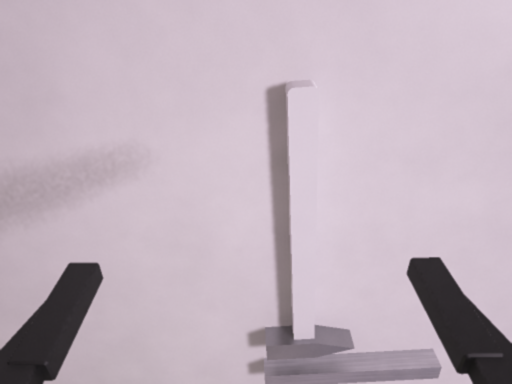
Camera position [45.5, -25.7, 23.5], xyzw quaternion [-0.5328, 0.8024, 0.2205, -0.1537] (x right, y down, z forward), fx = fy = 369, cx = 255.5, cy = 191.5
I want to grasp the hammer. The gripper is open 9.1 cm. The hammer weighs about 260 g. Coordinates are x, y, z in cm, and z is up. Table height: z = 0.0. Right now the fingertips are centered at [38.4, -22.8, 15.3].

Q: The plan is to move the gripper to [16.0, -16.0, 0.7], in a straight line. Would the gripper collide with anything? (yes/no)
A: yes
